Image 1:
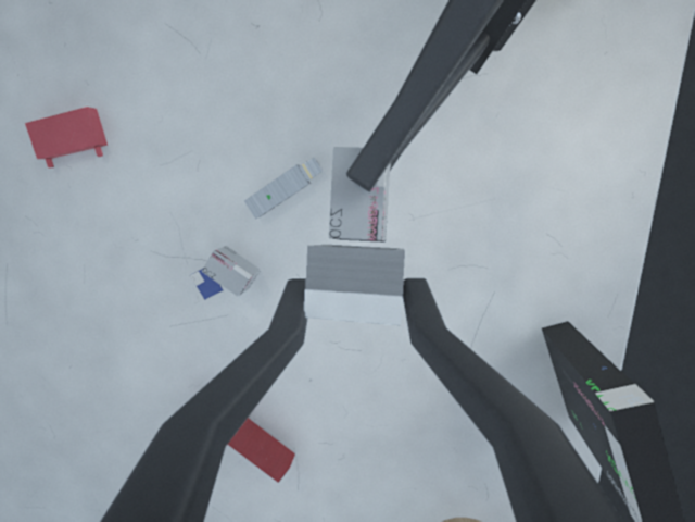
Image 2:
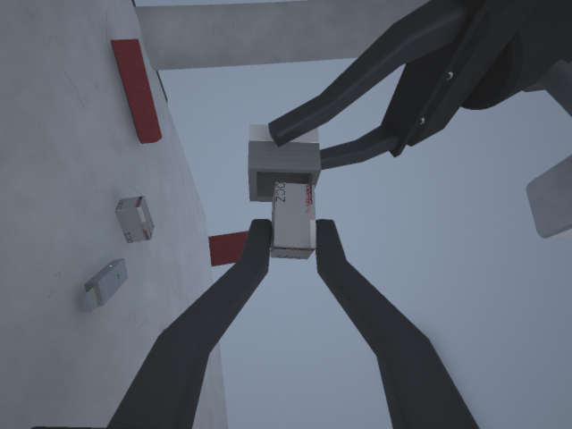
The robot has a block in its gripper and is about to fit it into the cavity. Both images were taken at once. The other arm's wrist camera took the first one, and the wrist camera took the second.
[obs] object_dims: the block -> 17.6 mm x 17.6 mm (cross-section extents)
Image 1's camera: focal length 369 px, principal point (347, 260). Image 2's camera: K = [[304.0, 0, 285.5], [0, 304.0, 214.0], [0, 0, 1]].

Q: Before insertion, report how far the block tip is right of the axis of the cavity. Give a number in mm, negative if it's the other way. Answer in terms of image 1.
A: -0.8

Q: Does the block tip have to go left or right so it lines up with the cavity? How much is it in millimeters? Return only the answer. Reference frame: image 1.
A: 0.8 mm right

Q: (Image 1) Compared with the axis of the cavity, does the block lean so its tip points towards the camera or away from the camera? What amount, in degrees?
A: 2° towards

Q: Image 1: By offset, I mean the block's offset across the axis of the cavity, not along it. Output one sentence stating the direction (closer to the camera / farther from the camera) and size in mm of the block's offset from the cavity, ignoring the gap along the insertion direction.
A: The block is 4.8 mm closer to the camera.

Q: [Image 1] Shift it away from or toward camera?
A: Away

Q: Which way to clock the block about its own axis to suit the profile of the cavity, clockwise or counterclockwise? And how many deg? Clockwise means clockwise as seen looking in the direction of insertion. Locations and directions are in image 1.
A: 3° counterclockwise

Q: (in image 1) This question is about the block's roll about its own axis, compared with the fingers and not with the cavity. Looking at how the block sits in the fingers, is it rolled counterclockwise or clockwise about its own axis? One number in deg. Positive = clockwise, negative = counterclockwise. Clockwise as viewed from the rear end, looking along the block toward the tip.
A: 9
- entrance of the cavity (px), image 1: (360, 247)
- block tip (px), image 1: (358, 240)
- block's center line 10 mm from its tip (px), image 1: (360, 212)
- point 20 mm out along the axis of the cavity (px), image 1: (363, 191)
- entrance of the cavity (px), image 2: (282, 187)
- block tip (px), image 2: (292, 192)
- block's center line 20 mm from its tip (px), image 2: (292, 231)
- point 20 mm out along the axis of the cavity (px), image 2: (282, 226)
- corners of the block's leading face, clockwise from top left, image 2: (275, 181), (314, 184), (307, 201), (272, 199)
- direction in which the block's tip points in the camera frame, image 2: [0.01, -0.91, 0.41]
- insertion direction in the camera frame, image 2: [-0.02, -0.91, 0.41]
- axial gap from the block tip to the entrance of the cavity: 2.4 mm
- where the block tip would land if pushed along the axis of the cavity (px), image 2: (292, 187)
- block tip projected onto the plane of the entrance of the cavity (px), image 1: (358, 247)
